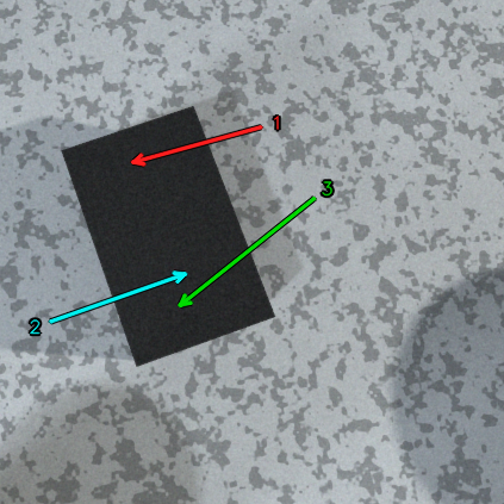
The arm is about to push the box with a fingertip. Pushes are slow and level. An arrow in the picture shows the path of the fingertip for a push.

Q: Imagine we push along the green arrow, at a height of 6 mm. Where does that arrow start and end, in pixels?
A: From [313, 198] to [180, 304]

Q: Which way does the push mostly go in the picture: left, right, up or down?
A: left

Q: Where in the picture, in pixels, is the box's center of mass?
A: [162, 241]

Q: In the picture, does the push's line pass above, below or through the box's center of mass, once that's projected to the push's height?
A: Below it

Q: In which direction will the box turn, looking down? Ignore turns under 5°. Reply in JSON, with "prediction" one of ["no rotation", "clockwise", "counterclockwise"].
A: {"prediction": "clockwise"}
